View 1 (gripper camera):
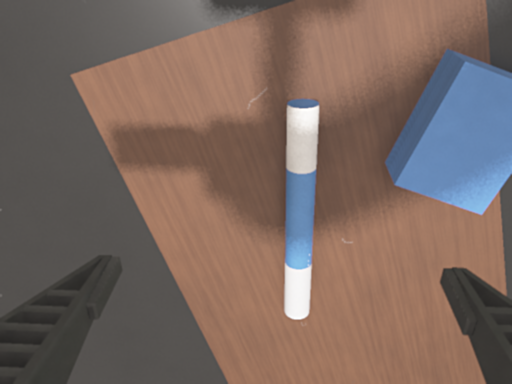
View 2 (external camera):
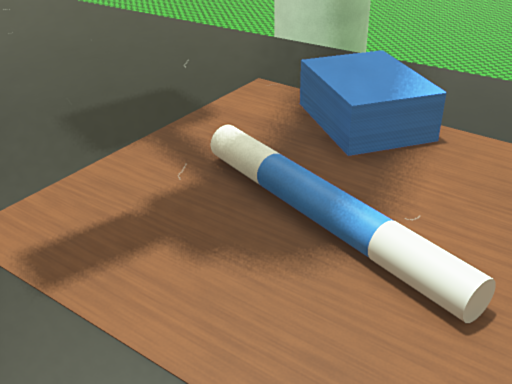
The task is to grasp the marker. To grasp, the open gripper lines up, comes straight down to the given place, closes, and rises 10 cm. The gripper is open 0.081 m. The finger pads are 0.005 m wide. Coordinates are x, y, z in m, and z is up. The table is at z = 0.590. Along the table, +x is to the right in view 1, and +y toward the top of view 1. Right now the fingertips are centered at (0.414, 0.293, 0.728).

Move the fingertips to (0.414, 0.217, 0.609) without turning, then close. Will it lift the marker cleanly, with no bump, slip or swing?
No.

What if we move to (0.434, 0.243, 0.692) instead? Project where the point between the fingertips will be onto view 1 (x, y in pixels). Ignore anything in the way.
(331, 312)

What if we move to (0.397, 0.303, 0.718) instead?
(215, 210)

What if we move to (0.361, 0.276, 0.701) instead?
(119, 249)

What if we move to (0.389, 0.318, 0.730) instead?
(171, 182)
